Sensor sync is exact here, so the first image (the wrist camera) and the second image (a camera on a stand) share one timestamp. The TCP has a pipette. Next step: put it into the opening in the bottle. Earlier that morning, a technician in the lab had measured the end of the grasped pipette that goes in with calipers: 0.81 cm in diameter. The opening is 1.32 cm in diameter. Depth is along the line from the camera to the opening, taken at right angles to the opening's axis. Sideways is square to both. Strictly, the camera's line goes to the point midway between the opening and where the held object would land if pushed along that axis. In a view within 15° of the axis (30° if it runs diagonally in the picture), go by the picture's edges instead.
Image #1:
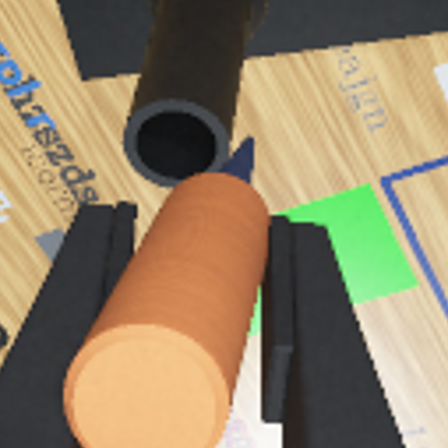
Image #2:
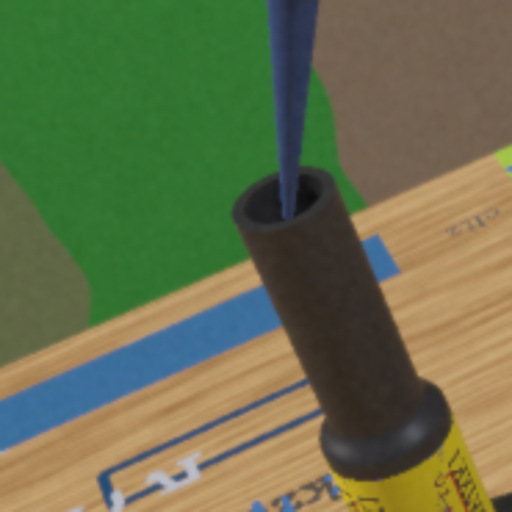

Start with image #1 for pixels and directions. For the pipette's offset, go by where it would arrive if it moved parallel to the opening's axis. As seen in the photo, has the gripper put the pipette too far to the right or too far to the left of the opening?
It has put it too far to the right.

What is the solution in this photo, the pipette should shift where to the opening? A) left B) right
A

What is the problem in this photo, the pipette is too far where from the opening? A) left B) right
B

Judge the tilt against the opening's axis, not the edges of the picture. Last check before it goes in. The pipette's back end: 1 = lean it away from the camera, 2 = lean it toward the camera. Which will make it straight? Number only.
1

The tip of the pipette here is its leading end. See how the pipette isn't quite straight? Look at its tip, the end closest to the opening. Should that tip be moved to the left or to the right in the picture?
Left

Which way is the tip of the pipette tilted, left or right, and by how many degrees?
Right, 4 degrees

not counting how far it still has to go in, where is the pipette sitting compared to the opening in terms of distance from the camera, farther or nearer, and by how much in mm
nearer, 6.3 mm

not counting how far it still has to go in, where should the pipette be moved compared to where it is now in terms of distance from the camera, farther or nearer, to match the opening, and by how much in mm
farther, 6.3 mm
